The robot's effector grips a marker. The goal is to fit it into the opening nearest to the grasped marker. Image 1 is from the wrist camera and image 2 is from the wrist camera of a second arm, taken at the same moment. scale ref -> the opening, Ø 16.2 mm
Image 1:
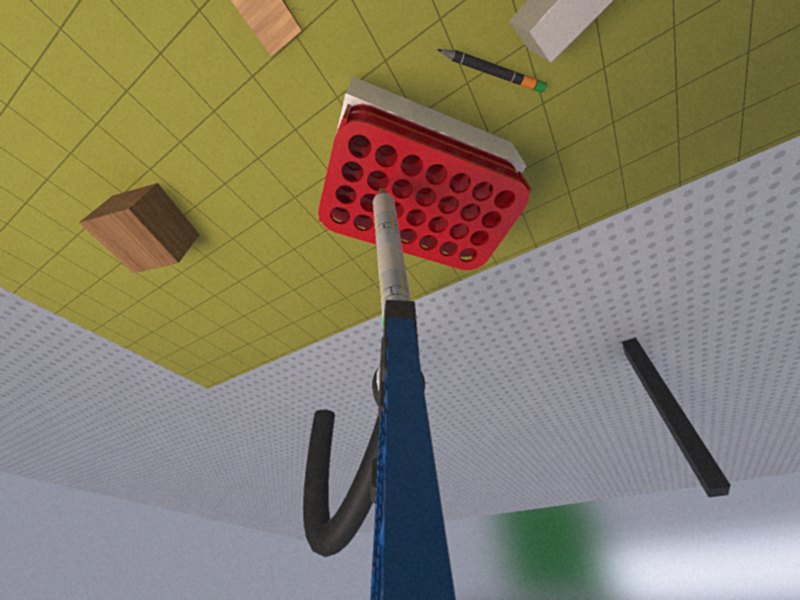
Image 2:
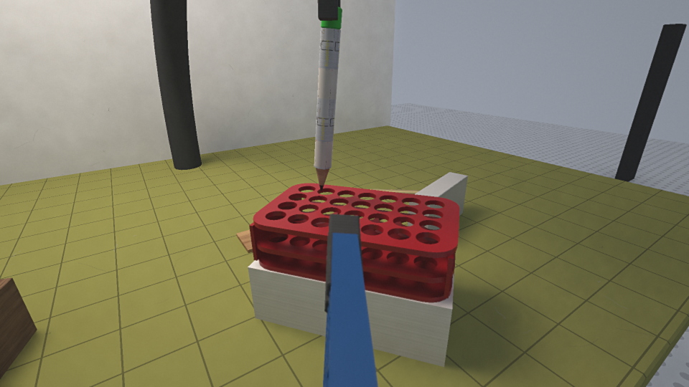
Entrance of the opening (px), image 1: x=377, y=180
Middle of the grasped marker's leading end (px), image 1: x=381, y=187
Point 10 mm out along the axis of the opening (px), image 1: x=377, y=187
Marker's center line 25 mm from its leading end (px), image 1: x=384, y=205
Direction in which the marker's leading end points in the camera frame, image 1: [-0.10, -0.70, 0.71]
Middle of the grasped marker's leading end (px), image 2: x=321, y=190
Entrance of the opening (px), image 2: x=318, y=199
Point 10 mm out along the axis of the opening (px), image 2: x=317, y=188
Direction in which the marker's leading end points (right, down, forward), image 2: [-0.08, 0.92, 0.39]
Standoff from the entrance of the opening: 0.0086 m
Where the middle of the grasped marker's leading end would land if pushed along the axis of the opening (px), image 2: x=321, y=199
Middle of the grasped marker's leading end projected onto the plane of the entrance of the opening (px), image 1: x=382, y=181
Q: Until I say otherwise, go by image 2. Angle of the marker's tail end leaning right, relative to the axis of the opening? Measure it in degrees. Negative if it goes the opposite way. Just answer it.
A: 5.3
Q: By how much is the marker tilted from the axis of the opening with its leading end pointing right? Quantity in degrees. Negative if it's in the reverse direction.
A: -5.3
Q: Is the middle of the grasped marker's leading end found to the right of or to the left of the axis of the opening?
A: Right
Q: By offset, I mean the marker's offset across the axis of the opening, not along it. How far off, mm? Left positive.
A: -3.2 mm
